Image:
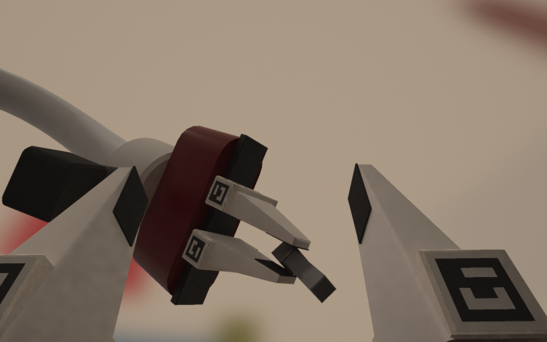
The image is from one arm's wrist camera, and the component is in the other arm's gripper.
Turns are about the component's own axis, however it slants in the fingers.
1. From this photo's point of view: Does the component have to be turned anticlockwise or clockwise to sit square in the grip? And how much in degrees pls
27° anticlockwise
